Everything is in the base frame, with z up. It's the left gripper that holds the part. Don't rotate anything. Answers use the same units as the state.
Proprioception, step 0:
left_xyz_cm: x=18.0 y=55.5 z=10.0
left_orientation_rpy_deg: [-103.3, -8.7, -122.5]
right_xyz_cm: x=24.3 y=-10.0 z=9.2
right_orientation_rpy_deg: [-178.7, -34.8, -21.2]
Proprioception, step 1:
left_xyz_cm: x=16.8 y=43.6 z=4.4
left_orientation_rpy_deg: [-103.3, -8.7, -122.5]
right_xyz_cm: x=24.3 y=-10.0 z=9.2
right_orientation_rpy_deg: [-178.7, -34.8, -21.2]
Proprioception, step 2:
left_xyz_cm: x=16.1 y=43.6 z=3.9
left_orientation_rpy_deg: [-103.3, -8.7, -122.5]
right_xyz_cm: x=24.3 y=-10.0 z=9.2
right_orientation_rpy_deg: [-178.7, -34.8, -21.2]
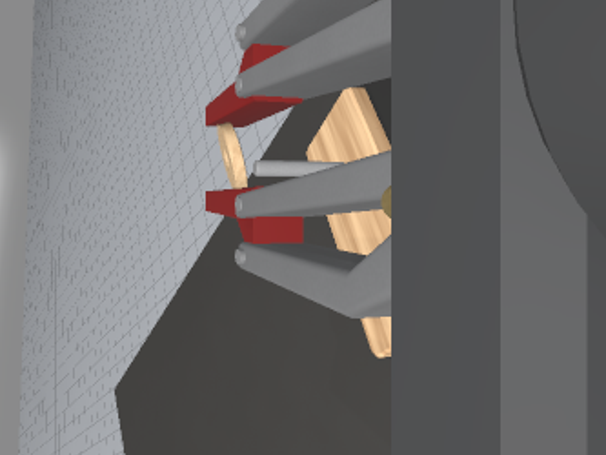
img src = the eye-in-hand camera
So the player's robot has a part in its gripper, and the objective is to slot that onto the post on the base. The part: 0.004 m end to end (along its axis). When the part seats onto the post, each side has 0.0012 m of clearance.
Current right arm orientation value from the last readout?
[-178.7, -34.8, -21.2]
